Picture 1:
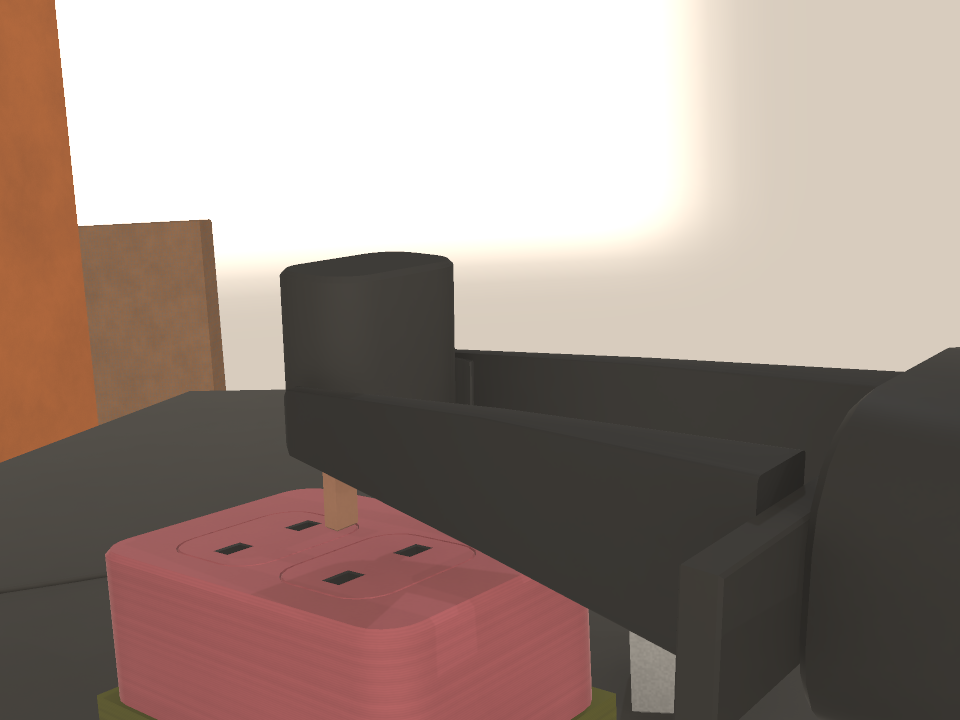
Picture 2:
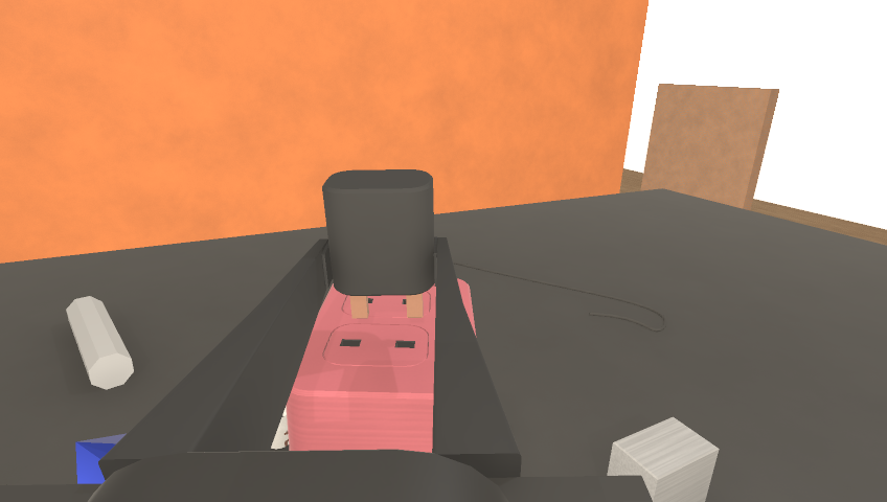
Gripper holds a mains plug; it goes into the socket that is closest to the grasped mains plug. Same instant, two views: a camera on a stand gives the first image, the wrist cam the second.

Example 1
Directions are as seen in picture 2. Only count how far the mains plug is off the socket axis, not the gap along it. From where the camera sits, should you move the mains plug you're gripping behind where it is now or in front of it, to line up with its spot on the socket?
In front
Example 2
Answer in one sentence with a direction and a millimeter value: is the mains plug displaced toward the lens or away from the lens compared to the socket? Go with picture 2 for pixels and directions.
It is displaced 3.2 mm away from the lens.
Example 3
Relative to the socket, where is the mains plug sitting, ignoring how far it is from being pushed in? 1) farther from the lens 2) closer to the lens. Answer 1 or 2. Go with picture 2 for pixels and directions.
1
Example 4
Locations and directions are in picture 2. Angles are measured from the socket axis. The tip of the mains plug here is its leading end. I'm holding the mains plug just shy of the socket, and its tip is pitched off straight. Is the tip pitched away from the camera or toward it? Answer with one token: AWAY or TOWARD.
AWAY
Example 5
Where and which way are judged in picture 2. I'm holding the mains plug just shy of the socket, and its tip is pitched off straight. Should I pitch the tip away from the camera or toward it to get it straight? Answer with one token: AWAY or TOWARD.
TOWARD
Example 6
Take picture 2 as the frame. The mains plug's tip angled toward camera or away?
away
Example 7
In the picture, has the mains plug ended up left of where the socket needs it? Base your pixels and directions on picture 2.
No
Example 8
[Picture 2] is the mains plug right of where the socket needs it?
yes
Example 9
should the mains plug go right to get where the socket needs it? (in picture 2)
no
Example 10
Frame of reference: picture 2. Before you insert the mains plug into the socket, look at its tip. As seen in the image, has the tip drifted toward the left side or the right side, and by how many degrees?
The right side, 3 degrees
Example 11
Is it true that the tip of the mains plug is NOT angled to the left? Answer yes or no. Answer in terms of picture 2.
yes
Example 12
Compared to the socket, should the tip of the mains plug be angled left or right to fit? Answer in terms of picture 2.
Left.
